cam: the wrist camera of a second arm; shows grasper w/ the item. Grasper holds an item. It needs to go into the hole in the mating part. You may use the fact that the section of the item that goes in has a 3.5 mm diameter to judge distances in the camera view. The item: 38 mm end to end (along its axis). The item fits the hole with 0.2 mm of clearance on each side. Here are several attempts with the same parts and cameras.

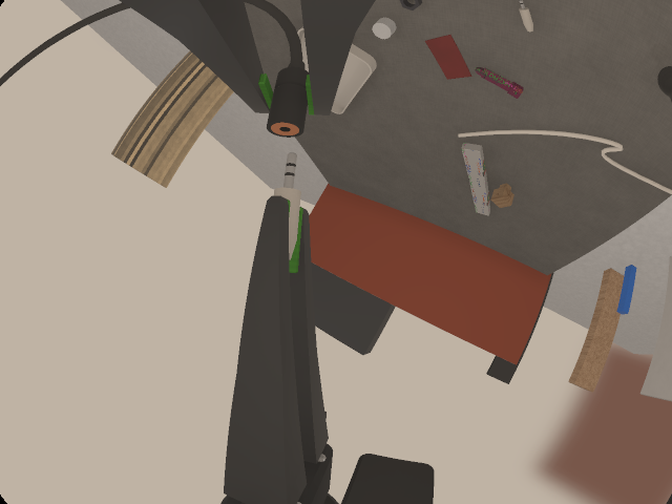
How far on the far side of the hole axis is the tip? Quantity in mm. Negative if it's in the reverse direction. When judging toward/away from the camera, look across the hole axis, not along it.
+7
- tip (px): (292, 153)
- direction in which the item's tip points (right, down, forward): [0.07, -1.00, 0.02]

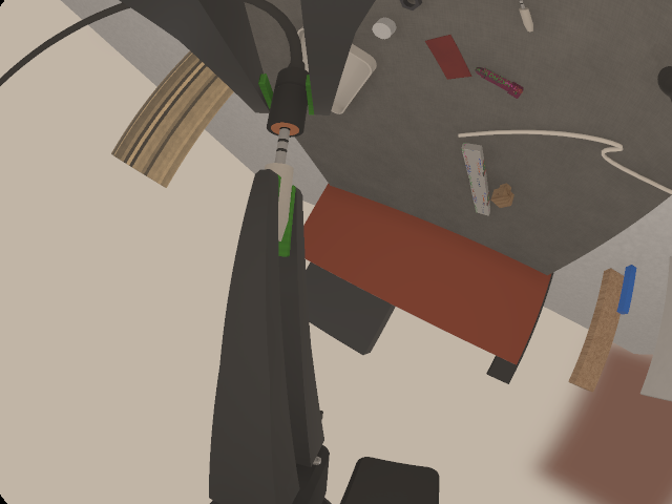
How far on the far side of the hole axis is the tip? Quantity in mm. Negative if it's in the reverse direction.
0
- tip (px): (285, 129)
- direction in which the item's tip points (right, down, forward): [0.07, -1.00, 0.02]

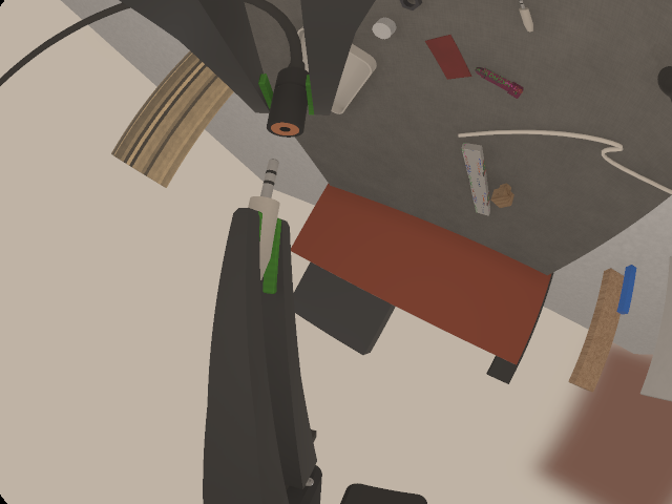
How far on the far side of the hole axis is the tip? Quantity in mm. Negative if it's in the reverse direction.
-1
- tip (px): (274, 160)
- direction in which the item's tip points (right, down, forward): [0.13, -0.98, 0.13]

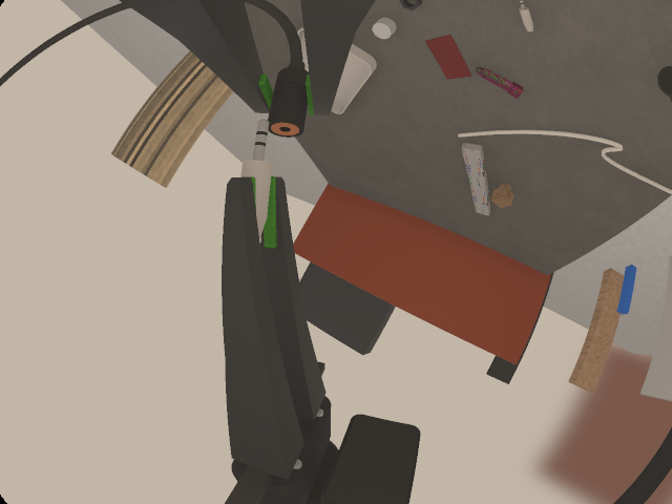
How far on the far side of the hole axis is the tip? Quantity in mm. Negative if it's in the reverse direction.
-5
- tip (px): (264, 120)
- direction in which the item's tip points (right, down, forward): [0.11, -0.98, -0.14]

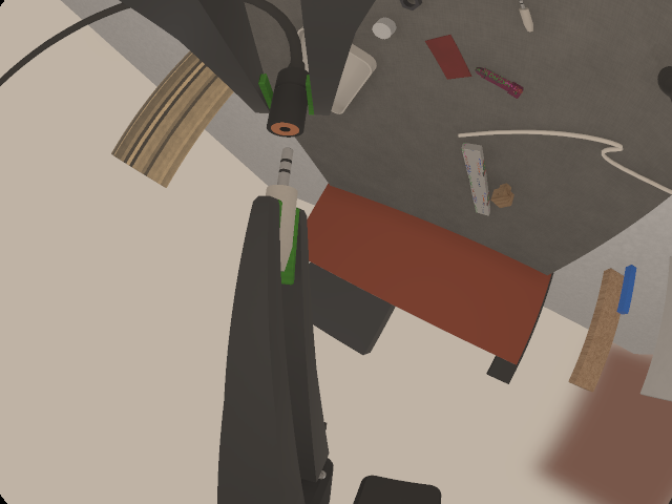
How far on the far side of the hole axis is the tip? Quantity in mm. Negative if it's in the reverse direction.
-4
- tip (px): (288, 149)
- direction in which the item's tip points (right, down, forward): [0.06, -0.99, 0.13]

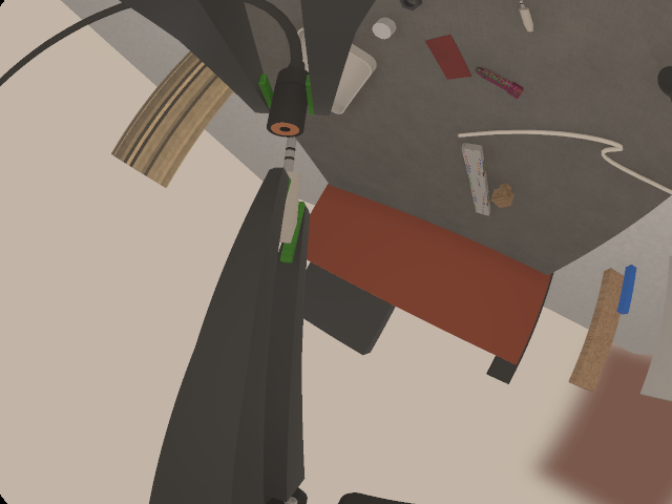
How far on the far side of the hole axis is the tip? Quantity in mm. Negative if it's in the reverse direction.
+6
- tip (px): (291, 138)
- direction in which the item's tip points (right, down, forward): [0.07, -1.00, -0.01]

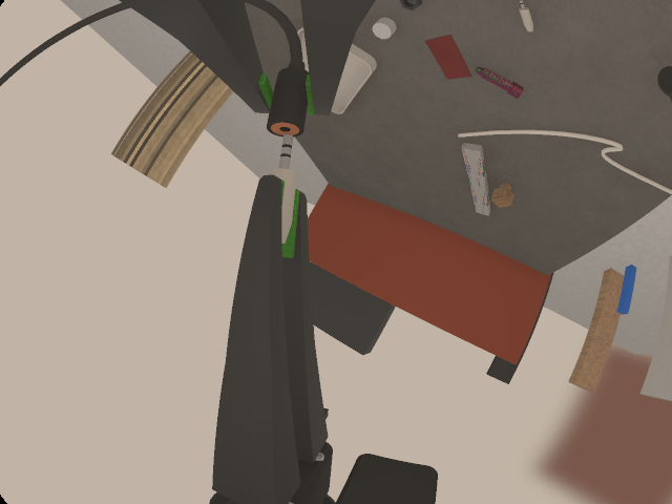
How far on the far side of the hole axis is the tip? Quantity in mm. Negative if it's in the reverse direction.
+3
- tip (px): (288, 135)
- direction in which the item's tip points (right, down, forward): [0.08, -1.00, 0.01]

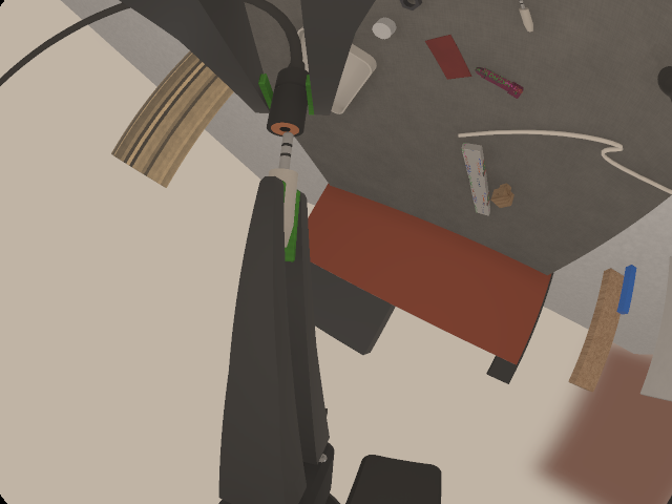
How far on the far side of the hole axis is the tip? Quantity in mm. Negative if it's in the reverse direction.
-1
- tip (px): (288, 133)
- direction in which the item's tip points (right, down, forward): [0.07, -1.00, 0.00]
